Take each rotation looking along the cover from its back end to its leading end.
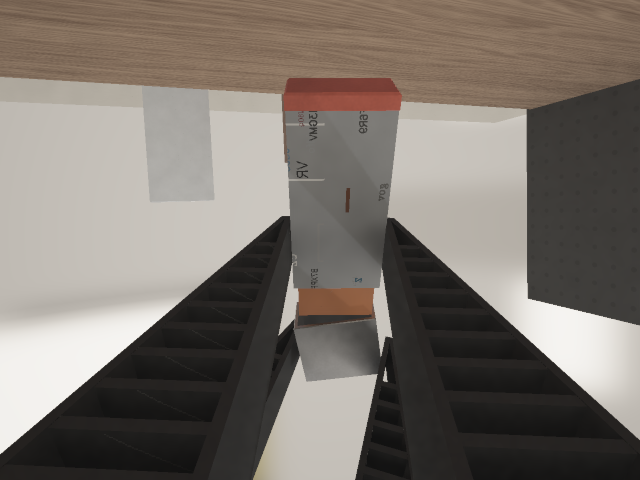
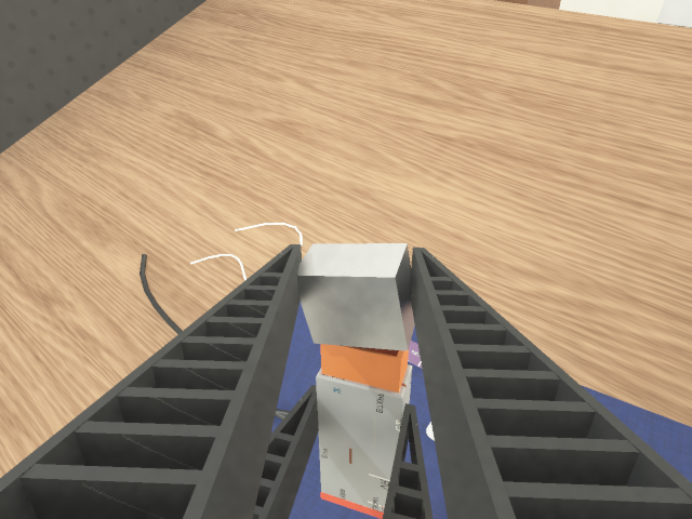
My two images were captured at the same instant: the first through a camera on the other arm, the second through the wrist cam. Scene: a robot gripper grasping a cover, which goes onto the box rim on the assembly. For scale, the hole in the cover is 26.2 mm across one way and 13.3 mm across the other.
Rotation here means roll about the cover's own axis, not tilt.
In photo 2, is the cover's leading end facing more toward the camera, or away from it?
Away
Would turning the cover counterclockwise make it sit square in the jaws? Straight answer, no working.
Yes
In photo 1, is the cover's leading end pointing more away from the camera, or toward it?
Toward
